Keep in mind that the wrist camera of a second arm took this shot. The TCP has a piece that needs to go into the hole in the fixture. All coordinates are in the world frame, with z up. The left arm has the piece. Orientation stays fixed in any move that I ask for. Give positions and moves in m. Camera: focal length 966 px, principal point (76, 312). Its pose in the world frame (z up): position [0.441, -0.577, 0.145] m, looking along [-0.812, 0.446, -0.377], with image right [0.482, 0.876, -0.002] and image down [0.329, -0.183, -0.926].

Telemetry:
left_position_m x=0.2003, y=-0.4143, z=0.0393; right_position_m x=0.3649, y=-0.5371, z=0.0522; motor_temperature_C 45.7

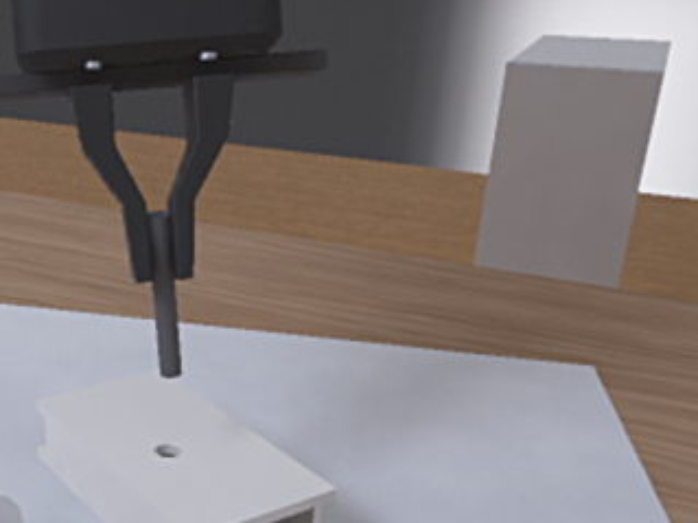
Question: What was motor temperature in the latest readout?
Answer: 45.7 C
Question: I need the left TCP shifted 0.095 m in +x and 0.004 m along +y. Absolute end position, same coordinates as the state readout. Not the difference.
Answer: x=0.2953, y=-0.4103, z=0.0393
